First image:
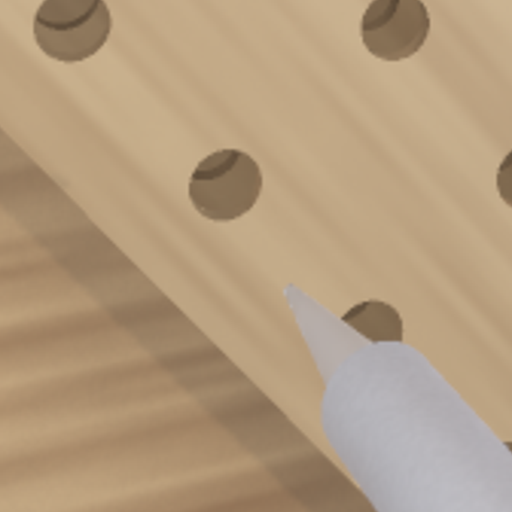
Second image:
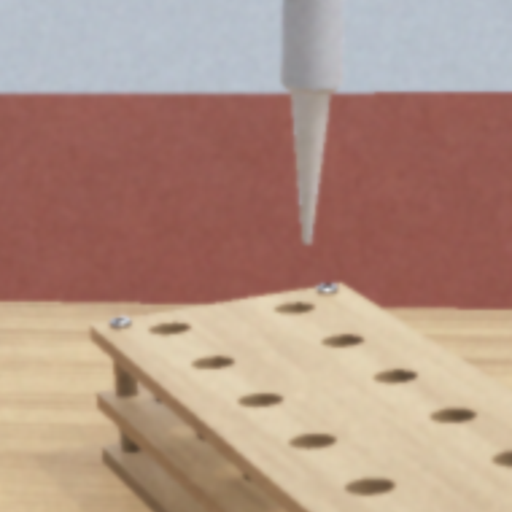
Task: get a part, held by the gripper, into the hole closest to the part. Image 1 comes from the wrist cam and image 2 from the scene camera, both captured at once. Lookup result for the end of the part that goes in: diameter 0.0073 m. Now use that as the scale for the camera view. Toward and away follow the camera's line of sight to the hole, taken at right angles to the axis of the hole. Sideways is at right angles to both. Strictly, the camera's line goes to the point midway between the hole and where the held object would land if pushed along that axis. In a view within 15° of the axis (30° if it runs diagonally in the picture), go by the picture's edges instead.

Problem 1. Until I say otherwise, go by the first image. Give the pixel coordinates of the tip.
(290, 290)

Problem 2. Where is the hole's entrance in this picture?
(225, 185)

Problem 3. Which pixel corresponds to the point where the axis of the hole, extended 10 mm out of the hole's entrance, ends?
(238, 212)

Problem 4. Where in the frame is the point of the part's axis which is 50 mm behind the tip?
(461, 505)

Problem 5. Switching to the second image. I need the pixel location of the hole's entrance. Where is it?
(312, 441)

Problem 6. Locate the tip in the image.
(306, 243)

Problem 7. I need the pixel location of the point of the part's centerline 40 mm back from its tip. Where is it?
(312, 24)

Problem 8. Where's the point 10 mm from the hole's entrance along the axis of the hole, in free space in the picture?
(309, 390)

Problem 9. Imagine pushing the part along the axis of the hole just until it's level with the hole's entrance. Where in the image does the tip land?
(319, 439)

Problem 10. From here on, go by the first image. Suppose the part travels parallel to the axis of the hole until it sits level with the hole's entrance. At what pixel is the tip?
(232, 173)

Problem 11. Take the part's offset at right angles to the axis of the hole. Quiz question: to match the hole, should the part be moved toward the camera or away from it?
Away from it

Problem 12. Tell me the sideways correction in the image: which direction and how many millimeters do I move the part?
Left, 1.4 mm

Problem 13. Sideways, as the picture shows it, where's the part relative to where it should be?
Too far right

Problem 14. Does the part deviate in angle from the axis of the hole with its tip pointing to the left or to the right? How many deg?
left, 5°

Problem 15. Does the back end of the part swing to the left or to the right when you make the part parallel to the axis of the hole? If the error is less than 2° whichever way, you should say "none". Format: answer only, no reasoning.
left

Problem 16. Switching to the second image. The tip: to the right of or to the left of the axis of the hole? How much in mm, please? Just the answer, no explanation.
right, 1.4 mm

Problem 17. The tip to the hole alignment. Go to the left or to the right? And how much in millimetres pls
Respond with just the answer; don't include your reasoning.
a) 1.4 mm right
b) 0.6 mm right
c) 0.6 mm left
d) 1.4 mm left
d
